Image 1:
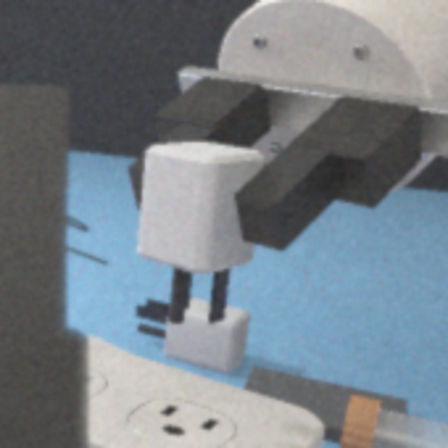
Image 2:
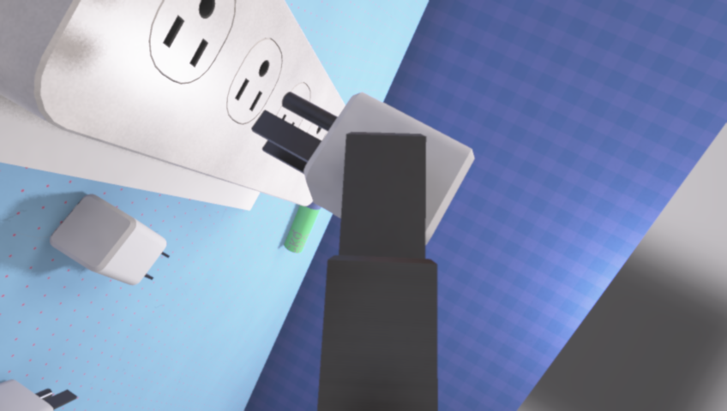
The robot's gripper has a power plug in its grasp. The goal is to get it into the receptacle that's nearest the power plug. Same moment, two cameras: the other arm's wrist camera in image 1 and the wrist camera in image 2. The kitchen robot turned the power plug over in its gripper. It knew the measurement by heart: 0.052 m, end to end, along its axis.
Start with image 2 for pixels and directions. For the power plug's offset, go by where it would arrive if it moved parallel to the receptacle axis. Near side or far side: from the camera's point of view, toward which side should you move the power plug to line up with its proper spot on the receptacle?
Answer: Near side
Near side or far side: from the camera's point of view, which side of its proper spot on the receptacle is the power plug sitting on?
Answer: Far side
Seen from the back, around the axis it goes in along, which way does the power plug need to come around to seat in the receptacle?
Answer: Counterclockwise
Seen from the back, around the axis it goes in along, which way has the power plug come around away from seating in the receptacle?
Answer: Clockwise
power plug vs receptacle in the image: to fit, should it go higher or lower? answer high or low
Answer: high
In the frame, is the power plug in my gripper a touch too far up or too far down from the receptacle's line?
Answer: down
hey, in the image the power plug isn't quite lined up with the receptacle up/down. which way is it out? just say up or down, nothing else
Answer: down
